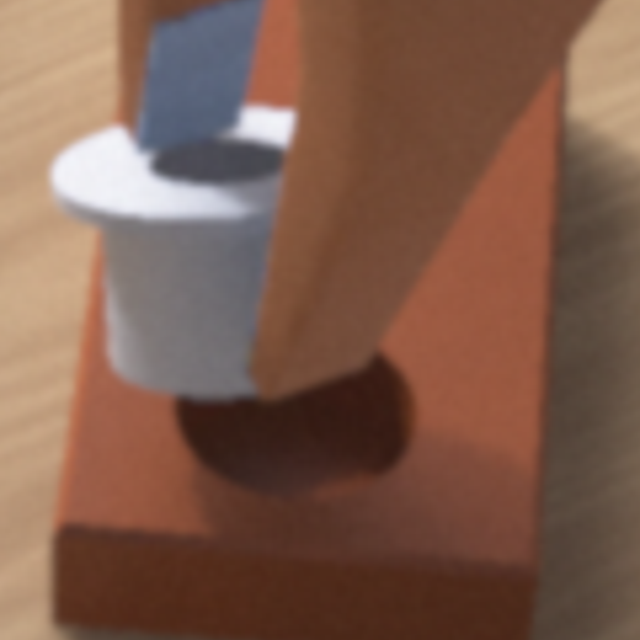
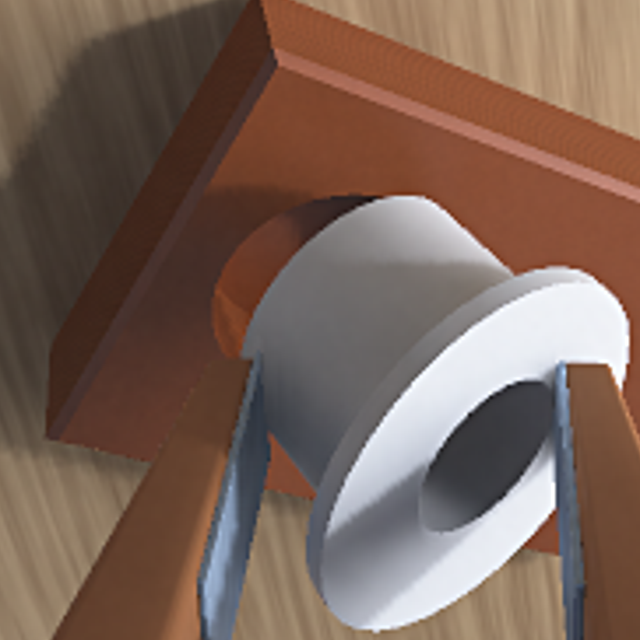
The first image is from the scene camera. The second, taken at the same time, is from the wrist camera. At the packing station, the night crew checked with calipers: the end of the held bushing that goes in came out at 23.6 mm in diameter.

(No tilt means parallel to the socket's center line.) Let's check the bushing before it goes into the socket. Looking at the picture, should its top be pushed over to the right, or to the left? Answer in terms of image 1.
Right

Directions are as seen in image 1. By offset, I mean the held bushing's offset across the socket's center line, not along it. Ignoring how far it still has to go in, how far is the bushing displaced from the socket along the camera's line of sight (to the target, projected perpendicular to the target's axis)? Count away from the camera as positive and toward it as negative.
-3.4 mm

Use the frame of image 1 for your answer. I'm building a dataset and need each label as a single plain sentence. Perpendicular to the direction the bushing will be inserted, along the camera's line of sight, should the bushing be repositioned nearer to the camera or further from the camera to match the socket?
It should be repositioned further from the camera.

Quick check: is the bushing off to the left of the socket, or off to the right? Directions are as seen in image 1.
It's off to the left.

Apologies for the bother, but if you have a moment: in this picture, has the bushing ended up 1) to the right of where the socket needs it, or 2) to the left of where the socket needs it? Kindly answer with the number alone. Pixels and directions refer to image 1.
2

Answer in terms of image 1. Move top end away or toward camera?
toward
